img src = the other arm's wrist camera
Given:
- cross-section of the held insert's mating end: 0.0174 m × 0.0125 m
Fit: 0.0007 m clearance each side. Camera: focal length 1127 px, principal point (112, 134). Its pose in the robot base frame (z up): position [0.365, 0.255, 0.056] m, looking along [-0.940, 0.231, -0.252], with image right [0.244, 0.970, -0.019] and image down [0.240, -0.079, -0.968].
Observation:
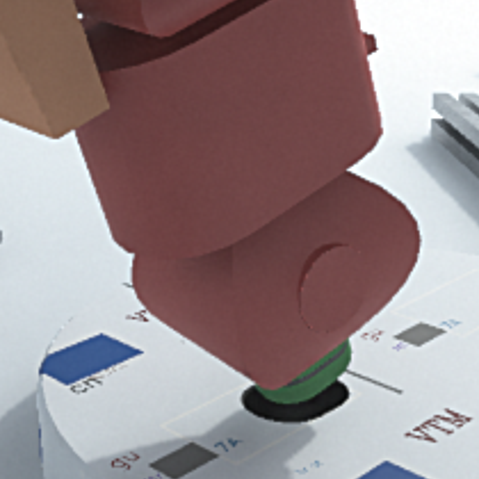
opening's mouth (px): (295, 395)
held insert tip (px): (304, 370)
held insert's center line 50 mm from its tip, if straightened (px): (312, 72)

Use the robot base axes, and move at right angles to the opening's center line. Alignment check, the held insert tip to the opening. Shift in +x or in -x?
-x
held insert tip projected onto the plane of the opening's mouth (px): (303, 398)

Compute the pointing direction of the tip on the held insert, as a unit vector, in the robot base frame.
[-0.13, 0.32, -0.94]
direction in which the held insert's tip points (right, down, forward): [0.29, 0.85, 0.43]

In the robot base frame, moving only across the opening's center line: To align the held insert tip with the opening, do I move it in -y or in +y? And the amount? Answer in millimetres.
-y, 1 mm

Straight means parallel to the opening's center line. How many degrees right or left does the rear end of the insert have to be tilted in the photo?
14° right.

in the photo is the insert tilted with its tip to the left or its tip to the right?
right
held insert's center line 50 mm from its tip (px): (228, 108)

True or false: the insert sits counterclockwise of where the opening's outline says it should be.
False.

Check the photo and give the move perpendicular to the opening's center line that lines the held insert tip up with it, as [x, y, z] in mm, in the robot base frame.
[-1.5, -0.9, 0.0]

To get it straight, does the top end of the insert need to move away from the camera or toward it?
Away

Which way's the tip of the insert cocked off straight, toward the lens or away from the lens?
Away
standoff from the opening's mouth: 5 mm
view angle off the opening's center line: 63 degrees
